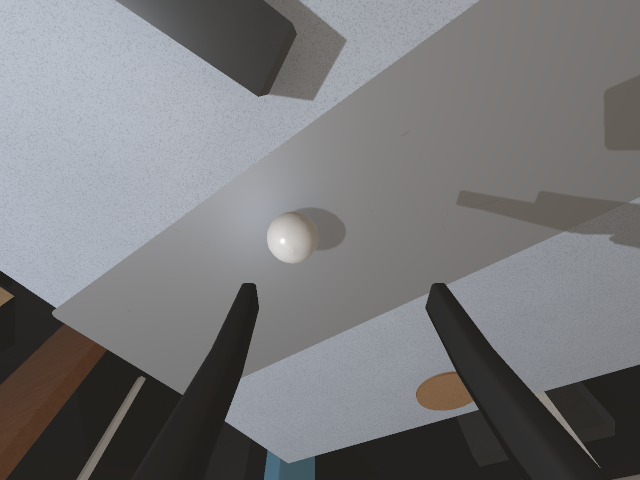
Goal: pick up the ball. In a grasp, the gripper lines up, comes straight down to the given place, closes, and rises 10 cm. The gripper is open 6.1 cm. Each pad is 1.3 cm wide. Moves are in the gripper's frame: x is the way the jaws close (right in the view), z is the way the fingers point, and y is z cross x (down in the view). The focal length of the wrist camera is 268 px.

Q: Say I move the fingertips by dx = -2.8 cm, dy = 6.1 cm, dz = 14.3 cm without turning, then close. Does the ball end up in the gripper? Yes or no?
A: Yes

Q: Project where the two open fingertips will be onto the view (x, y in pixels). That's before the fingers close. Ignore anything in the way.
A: (263, 240) and (328, 241)
